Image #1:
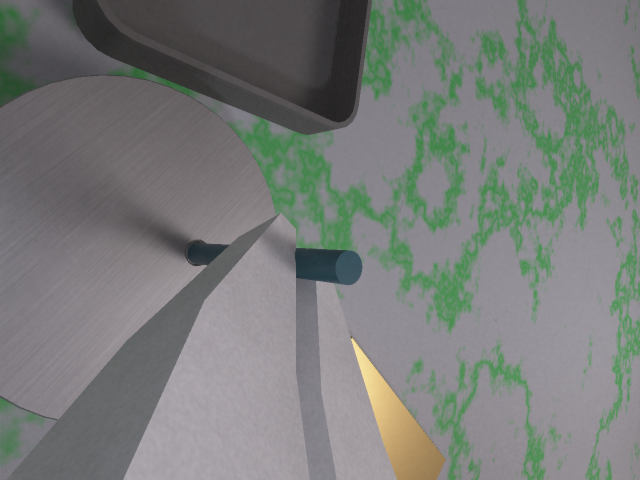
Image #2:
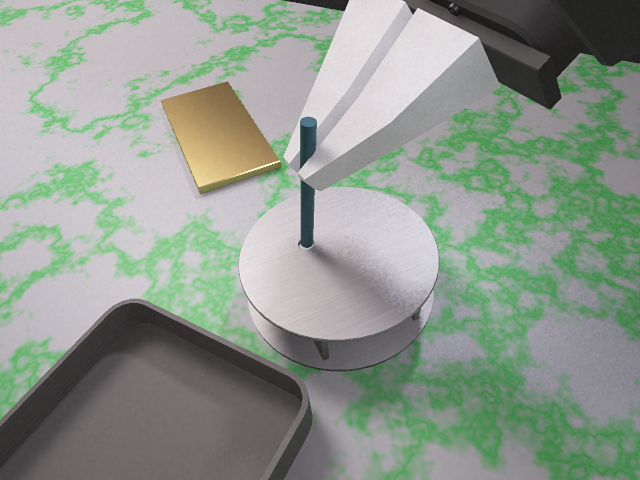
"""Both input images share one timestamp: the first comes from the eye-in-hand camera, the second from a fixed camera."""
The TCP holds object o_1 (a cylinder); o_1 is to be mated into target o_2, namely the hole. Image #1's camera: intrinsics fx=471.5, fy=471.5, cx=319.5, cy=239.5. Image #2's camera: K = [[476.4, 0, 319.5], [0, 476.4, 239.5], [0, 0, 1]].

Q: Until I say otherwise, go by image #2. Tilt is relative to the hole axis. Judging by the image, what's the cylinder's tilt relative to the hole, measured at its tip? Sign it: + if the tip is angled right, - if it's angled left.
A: -5°
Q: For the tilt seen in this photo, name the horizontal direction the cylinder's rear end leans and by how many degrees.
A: Right, 5°
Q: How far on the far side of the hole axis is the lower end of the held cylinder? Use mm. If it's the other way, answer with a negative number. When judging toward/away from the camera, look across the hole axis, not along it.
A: 0.0
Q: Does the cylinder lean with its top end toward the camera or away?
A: toward
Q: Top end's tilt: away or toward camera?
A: toward
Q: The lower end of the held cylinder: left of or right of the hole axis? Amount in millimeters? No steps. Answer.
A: right, 0.4 mm
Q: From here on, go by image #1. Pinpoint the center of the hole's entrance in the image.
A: (197,252)
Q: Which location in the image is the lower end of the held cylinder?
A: (197,253)
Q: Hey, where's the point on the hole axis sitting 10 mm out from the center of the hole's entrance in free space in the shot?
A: (213,254)
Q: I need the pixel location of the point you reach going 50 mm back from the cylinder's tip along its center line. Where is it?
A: (281,261)
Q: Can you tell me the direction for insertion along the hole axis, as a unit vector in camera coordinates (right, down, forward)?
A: [-0.67, -0.03, 0.74]
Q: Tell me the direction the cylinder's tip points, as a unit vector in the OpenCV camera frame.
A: [-0.59, -0.01, 0.81]
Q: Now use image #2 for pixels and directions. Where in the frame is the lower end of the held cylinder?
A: (306,242)
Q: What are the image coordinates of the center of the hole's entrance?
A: (306,243)
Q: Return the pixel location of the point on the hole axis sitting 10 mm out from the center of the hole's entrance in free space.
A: (304,230)
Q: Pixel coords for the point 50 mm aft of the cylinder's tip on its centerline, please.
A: (307,168)
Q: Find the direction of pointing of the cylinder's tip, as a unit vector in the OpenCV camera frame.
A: [-0.03, 0.64, 0.77]
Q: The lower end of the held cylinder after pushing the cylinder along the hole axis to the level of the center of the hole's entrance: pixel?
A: (306,243)
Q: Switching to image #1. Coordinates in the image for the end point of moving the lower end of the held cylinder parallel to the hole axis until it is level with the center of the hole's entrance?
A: (196,253)
